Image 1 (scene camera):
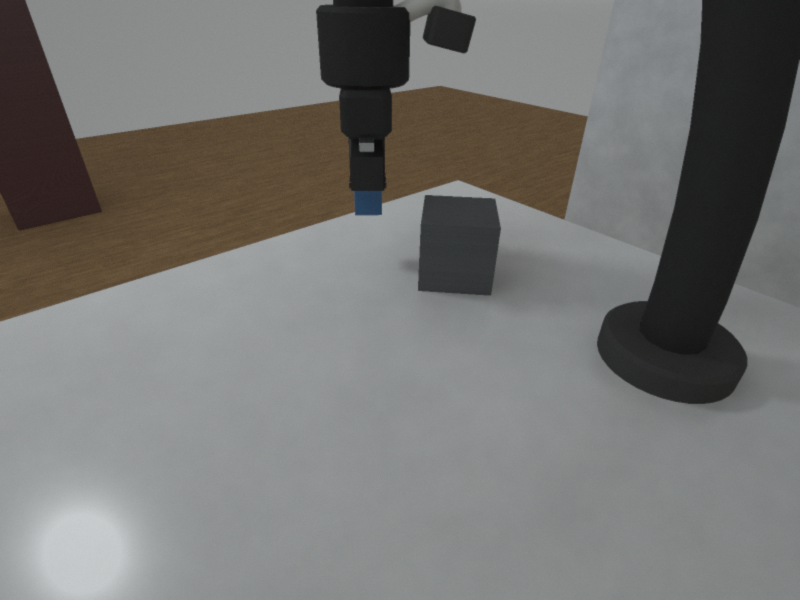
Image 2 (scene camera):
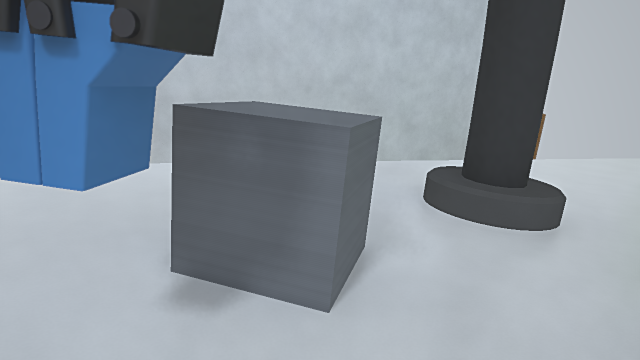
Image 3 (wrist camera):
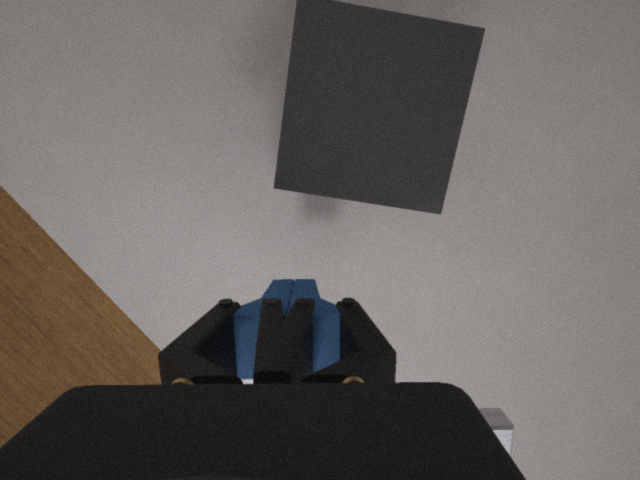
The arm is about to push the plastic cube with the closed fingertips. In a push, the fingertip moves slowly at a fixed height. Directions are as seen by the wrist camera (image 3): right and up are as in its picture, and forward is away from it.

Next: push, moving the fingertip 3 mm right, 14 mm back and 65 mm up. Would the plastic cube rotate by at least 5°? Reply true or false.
true
